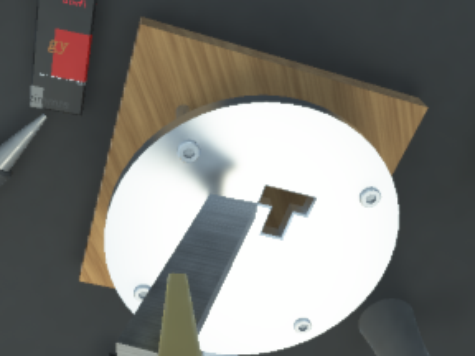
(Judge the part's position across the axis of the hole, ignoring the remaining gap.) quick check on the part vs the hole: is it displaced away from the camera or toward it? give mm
toward the camera, 9.4 mm

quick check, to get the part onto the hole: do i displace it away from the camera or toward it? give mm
away from the camera, 9.4 mm

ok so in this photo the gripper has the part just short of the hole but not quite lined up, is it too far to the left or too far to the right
too far to the left

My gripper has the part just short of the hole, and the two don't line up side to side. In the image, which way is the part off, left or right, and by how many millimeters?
Left, 14.3 mm

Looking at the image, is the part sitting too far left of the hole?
Yes

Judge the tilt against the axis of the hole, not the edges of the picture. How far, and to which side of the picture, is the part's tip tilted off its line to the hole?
21° to the right

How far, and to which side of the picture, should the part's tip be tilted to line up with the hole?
21° to the left

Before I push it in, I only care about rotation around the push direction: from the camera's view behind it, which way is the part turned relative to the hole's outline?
Counterclockwise

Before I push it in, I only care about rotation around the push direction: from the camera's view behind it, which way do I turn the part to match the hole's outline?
Clockwise

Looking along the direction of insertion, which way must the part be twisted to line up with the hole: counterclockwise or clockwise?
clockwise
